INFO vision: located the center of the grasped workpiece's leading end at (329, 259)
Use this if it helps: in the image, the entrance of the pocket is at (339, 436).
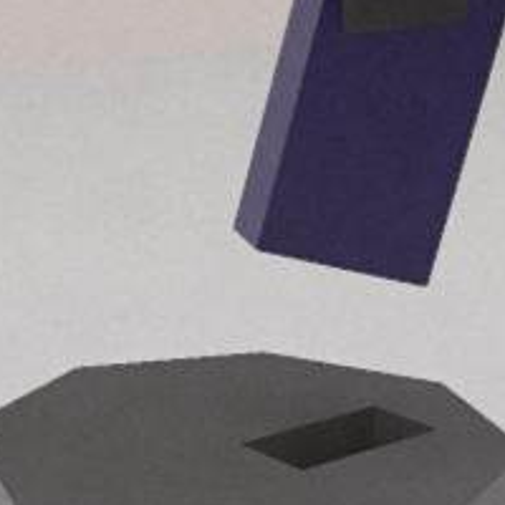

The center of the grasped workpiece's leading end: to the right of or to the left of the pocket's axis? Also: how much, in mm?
3 mm left

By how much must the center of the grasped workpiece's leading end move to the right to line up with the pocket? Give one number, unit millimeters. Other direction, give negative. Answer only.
3

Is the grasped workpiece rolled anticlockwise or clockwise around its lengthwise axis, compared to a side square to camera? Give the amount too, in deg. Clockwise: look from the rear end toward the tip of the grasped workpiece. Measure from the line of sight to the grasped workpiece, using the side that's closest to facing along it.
20 degrees anticlockwise

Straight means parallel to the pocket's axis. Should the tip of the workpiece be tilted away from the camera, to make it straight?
Yes

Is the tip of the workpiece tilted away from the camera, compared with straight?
No

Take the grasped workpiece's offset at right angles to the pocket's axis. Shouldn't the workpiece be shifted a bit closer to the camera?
Yes

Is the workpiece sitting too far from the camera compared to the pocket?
Yes

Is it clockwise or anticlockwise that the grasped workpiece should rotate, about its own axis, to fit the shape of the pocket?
Anticlockwise

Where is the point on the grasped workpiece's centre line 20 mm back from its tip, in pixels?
(357, 158)

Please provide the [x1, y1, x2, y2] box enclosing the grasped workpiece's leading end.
[235, 231, 423, 287]

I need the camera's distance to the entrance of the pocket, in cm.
40.6 cm

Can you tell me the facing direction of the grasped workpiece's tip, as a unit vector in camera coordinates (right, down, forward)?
[-0.26, 0.92, 0.29]

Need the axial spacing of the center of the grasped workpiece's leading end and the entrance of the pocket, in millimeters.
33

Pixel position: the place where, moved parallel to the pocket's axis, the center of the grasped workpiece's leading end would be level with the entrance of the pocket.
(323, 418)

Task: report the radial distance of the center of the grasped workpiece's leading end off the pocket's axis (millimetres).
11
